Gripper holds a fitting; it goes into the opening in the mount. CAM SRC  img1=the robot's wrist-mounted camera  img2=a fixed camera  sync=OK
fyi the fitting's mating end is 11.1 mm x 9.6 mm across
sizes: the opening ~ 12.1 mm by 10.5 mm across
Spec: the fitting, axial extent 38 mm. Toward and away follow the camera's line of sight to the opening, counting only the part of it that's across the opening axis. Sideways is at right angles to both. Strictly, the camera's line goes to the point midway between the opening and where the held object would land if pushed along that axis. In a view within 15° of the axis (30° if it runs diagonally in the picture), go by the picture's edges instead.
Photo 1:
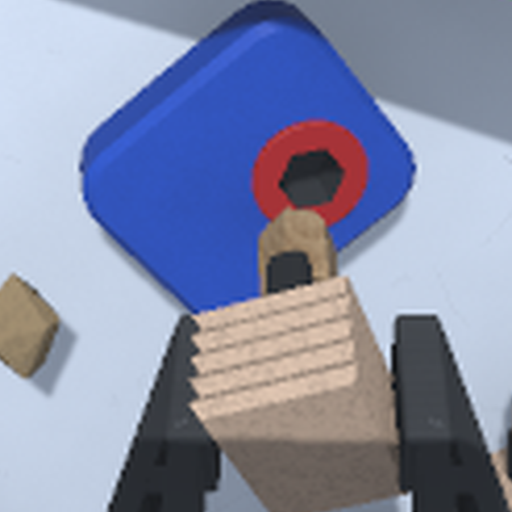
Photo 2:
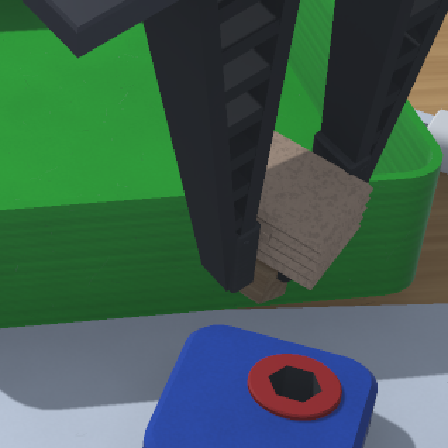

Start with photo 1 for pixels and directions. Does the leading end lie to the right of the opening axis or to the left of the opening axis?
Left
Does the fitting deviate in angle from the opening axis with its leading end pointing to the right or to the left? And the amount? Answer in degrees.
Right, 16°
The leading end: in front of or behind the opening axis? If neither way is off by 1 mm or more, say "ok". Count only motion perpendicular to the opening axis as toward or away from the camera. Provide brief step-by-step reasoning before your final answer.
Photo 1: leading end at (296, 228), opening at (312, 179)
Photo 2: leading end at (259, 287), opening at (295, 383)
Let g be the gap along the axis, d the offset away from photo 1's camera, and s the offset to the right in photo 1
s ≈ -5.7 mm
In photo 1 it looks 4.9 mm out along the axis: 0.5 g + 0.87 d + 0.03 s = 4.9
In photo 2 it looks 18.3 mm out along the axis: 0.75 g - 0.2 d + 0.63 s = 18.3
Solving: g = 26.7 mm, d = -9.5 mm
Answer: In front
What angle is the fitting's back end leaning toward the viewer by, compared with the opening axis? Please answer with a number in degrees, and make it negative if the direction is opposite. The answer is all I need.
-9
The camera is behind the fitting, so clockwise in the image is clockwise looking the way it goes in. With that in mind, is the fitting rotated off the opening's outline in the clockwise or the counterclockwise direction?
It's rotated off in the clockwise direction.
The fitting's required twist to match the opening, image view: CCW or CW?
CCW
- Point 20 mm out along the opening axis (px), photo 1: (344, 235)
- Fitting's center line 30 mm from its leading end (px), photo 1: (307, 401)
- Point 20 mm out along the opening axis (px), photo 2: (308, 314)
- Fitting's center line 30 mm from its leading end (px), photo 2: (281, 206)
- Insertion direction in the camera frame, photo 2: [-0.01, 0.80, 0.60]
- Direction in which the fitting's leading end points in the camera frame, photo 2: [0.02, 0.57, 0.82]
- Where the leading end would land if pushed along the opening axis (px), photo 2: (244, 381)
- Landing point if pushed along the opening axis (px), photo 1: (258, 151)
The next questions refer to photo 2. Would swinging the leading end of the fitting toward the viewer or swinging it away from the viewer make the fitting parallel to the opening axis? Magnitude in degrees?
Toward, 18°
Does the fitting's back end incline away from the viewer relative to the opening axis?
No
